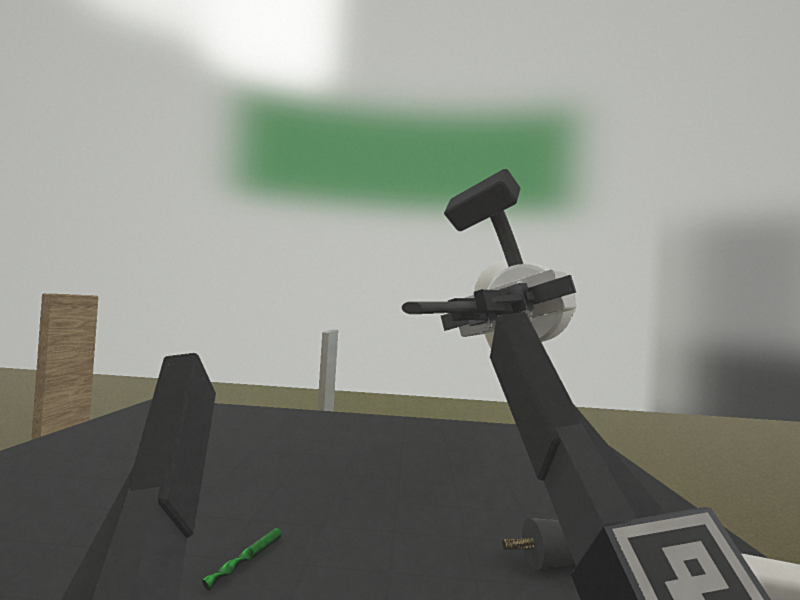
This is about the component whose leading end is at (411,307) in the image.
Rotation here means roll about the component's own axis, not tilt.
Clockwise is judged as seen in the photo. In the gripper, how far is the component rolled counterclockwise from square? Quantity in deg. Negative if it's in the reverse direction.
-19
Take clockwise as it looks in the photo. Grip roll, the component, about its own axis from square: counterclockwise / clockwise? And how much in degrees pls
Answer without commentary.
clockwise, 19°
